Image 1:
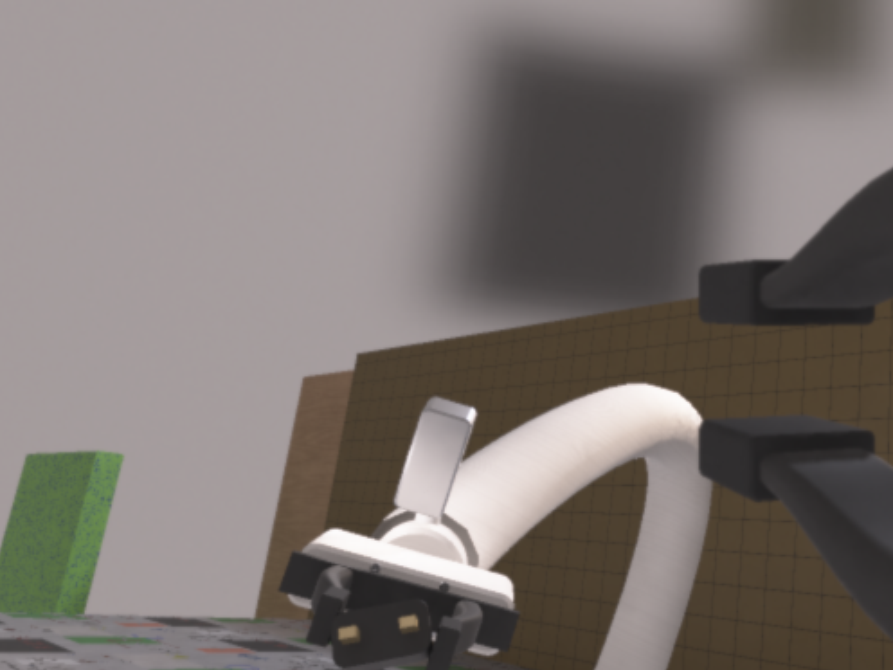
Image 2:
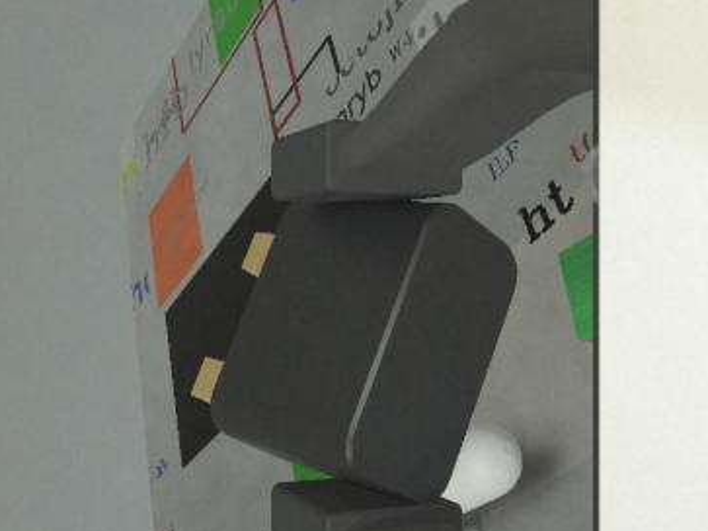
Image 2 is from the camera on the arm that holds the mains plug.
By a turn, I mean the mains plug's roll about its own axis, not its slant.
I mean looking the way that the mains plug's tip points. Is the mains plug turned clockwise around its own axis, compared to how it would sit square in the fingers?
yes

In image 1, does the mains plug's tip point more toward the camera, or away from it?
toward
